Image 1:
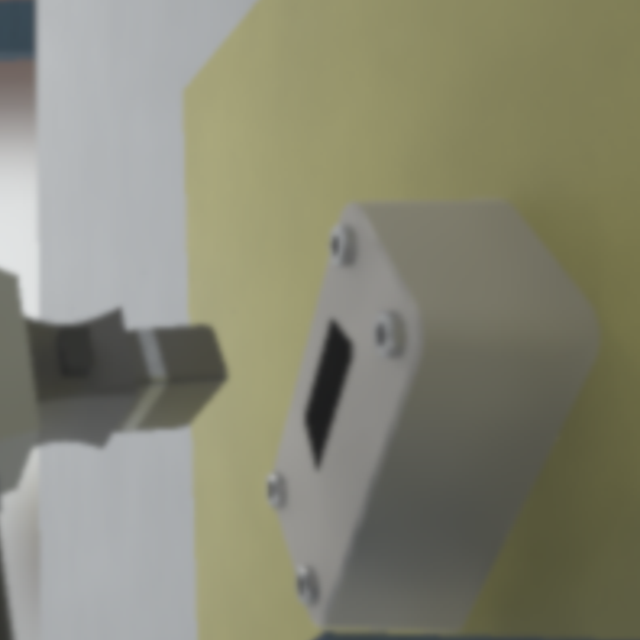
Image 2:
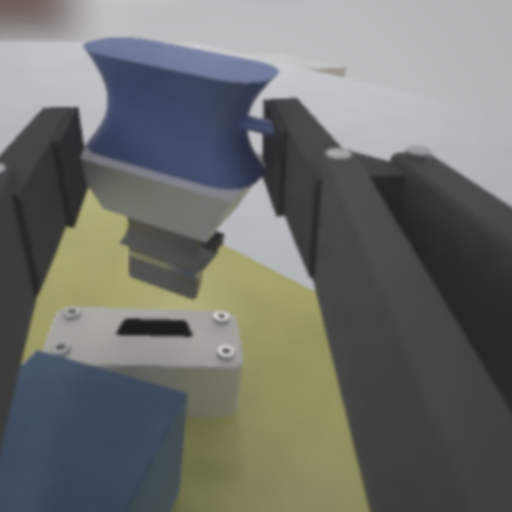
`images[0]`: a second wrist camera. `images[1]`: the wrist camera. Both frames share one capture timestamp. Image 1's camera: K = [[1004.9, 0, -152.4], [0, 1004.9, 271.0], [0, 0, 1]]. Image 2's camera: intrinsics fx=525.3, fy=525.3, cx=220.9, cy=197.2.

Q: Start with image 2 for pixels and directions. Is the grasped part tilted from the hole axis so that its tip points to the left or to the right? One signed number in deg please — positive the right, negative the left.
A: 0
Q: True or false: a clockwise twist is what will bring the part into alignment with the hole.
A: False
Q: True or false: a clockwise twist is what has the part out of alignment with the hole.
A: True
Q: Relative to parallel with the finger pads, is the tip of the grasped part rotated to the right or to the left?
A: left
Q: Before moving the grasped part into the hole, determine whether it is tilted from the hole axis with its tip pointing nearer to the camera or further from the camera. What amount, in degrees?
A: 6° further
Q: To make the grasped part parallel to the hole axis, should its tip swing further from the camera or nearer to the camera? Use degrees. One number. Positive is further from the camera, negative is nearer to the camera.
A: -6
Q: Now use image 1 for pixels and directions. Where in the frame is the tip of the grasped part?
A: x=201, y=375
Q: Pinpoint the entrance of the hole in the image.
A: x=325, y=391
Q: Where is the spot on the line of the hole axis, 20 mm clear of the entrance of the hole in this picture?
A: x=179, y=390
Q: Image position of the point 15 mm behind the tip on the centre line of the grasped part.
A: x=94, y=383
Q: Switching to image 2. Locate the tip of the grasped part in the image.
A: x=167, y=281
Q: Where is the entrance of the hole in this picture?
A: x=155, y=327
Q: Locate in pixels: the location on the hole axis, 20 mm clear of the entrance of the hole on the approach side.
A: x=157, y=273
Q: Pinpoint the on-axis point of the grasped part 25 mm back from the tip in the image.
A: x=171, y=210
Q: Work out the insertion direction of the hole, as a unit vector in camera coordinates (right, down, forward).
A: [-0.09, 0.92, 0.37]
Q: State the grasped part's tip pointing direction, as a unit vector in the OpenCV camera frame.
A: [-0.09, 0.88, 0.47]
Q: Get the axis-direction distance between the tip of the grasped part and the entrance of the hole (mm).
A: 17.4
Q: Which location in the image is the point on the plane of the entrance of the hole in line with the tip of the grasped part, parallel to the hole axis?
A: x=164, y=328
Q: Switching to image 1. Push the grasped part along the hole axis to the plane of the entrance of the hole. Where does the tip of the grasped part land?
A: x=330, y=376
